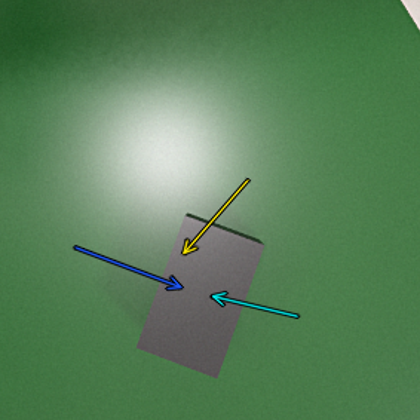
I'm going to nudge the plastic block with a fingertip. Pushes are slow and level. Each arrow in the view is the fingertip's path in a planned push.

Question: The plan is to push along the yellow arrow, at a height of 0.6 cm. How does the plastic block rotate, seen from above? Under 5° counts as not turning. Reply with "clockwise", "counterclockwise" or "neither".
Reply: counterclockwise
